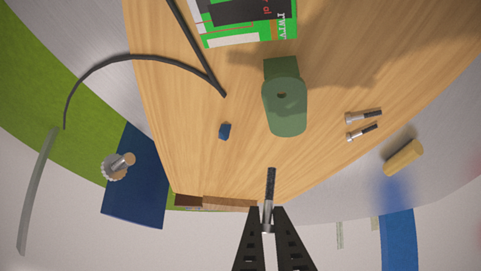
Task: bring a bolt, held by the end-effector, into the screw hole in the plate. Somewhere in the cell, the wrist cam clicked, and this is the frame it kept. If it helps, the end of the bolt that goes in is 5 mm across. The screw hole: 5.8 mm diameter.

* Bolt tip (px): [272, 168]
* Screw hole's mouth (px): [281, 95]
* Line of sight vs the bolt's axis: 74°
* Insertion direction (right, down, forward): [0.05, -0.86, 0.51]
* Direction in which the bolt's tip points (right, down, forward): [0.14, -0.91, 0.40]
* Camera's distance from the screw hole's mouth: 12.0 cm
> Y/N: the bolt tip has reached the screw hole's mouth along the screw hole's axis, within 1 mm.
No
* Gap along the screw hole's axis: 40 mm
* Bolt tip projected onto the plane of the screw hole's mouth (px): [270, 107]
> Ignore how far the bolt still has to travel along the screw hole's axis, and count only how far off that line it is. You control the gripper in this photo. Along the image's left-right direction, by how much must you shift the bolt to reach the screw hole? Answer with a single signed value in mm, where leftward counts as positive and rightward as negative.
-7 mm
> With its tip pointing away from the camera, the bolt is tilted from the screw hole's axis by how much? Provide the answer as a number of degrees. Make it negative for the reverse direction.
-6
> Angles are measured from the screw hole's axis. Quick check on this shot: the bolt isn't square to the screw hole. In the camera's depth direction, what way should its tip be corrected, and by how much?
Away from the camera, 6°
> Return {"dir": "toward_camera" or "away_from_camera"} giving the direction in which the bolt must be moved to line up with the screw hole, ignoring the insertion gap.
{"dir": "toward_camera"}
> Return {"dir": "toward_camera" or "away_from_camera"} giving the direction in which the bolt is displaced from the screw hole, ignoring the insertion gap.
{"dir": "away_from_camera"}
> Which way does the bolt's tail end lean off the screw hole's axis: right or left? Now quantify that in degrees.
Left, 6°
